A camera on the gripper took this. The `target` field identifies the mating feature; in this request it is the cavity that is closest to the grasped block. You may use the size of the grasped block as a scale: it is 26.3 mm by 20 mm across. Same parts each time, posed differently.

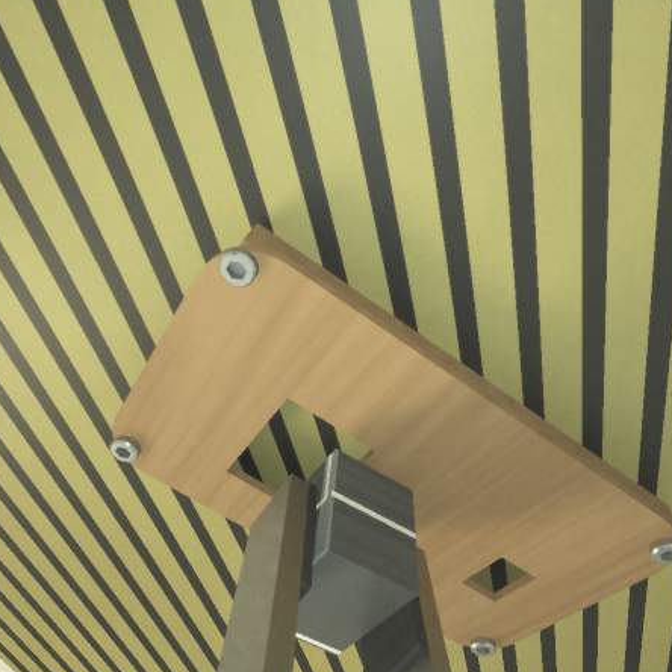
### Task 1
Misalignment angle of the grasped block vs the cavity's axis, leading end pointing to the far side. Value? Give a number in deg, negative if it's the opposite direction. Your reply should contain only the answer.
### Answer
2
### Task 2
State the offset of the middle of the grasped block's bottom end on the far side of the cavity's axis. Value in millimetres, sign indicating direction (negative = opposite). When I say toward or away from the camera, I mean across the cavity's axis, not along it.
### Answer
6.5

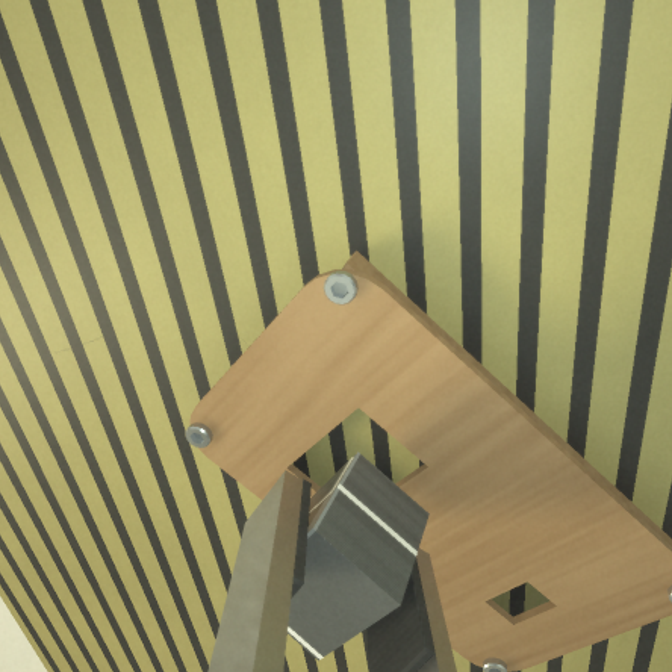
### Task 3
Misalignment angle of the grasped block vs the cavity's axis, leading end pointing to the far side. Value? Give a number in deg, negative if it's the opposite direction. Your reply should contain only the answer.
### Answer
4
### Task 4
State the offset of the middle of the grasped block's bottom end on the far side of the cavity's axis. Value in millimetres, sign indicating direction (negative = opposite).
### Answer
1.4

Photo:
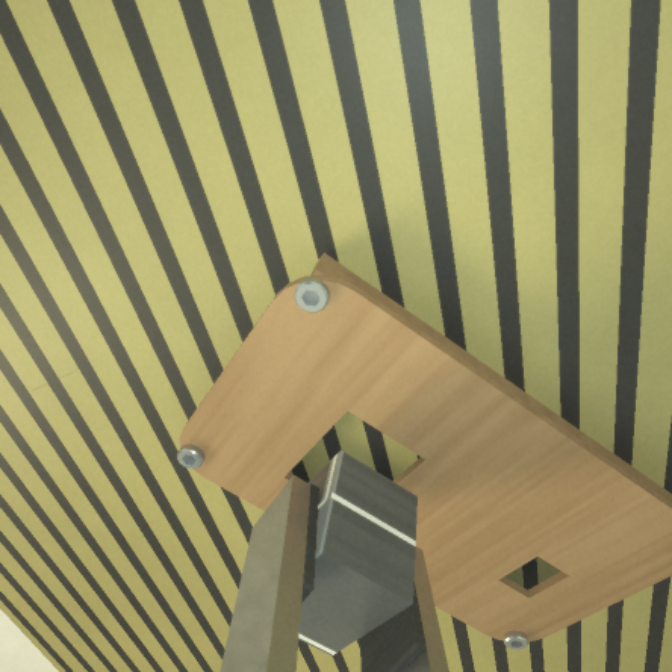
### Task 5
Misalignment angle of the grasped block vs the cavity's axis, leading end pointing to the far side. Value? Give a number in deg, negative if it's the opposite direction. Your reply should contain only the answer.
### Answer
0
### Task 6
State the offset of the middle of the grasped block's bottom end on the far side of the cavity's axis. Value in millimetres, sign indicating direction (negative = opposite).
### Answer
0.0

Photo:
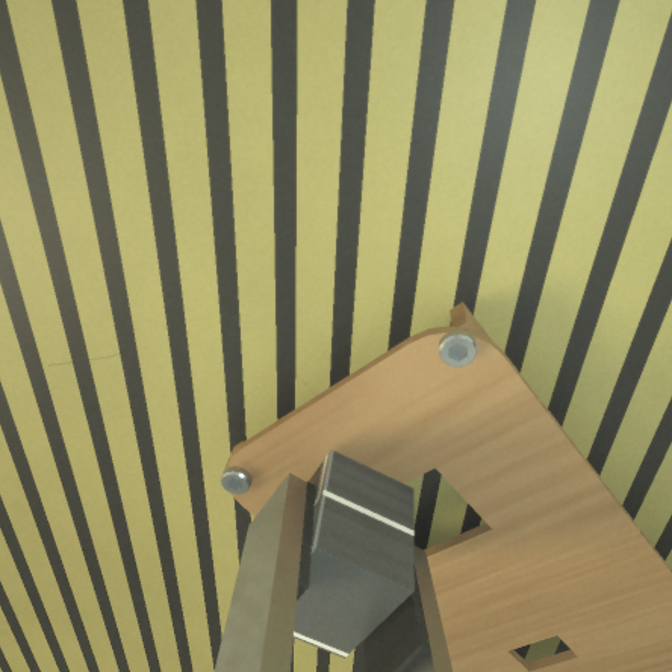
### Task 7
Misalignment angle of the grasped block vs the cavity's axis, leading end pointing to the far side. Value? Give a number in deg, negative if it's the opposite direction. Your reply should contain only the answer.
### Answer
0
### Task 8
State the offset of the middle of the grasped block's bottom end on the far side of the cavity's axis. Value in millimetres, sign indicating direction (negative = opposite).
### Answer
-4.2
